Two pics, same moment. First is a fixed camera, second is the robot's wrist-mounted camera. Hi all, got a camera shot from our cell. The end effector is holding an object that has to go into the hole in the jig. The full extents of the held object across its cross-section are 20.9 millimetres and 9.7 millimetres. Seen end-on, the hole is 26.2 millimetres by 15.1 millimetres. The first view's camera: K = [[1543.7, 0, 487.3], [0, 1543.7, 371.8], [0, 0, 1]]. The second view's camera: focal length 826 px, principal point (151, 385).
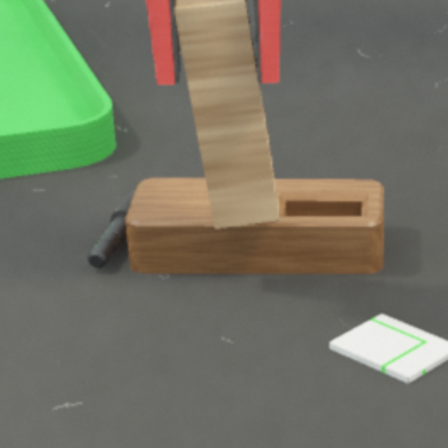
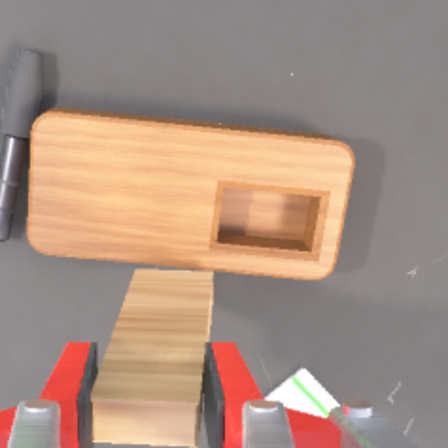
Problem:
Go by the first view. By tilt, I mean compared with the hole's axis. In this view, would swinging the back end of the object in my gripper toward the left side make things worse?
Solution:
Yes
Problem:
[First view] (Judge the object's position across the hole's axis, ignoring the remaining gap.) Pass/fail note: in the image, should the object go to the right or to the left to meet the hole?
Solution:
To the right
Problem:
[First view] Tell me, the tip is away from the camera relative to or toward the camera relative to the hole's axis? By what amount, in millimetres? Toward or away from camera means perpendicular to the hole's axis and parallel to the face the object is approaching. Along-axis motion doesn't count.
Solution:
toward, 17.3 mm
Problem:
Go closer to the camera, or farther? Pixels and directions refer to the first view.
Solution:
Farther.
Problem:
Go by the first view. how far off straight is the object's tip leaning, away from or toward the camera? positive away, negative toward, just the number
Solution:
+5°
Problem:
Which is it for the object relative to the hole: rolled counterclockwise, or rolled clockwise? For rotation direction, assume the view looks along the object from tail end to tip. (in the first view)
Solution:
counterclockwise
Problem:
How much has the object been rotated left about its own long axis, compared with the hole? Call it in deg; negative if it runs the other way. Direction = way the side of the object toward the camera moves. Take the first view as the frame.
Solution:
-6
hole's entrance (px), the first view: (322, 204)
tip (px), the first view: (247, 218)
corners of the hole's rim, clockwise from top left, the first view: (285, 195), (362, 195), (361, 214), (282, 213)
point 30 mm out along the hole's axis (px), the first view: (320, 120)
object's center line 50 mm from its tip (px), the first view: (223, 77)
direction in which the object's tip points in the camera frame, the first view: [0.06, 0.81, 0.59]
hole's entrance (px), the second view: (269, 221)
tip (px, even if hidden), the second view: (174, 286)
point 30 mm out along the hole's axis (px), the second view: (285, 247)
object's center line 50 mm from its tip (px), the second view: (156, 366)
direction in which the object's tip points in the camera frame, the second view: [0.10, -0.45, 0.89]
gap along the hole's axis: 3.5 mm
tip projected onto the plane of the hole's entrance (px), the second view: (174, 283)
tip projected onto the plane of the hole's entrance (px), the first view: (247, 228)
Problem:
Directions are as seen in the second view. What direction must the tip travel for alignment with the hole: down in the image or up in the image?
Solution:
up
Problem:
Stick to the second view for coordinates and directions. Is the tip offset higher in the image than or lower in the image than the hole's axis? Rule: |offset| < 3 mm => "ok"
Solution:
lower
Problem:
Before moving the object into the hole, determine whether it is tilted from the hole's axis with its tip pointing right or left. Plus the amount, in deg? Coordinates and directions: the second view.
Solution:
right, 5 deg
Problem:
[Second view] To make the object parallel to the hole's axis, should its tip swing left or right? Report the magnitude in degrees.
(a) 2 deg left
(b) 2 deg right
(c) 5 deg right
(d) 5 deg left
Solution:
d
